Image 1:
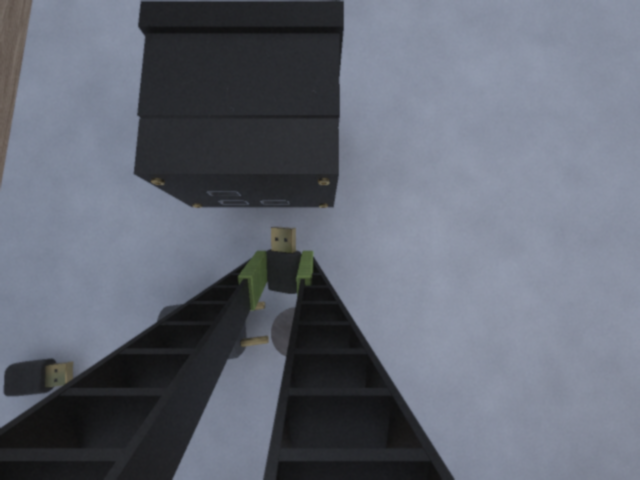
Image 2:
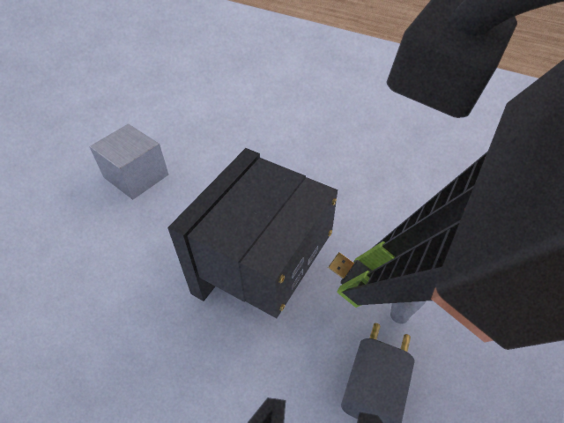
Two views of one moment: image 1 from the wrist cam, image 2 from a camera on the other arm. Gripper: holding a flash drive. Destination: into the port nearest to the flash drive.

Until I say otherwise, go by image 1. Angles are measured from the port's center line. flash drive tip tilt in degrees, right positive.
-2

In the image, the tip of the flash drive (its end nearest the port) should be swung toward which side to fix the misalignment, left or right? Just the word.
right

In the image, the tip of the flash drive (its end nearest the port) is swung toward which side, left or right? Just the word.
left

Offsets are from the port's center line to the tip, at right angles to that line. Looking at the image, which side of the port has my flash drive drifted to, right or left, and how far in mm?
Right, 4.3 mm

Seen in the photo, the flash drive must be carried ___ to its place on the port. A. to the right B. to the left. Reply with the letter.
B

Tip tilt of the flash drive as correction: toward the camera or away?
As correction, the tip should be tilted 20° away from the camera.

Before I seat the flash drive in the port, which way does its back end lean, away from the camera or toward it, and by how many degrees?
Away from the camera, by 20 degrees.
